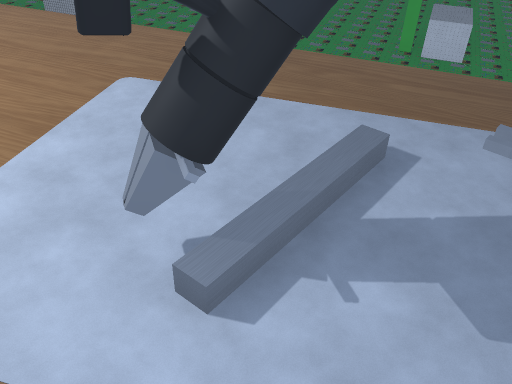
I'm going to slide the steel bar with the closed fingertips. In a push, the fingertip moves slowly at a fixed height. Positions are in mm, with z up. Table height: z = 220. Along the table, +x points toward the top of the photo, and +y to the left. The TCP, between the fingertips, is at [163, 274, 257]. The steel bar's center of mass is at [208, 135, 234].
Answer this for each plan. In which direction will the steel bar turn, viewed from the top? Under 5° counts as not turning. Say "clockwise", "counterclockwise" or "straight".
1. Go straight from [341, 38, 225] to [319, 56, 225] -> straight
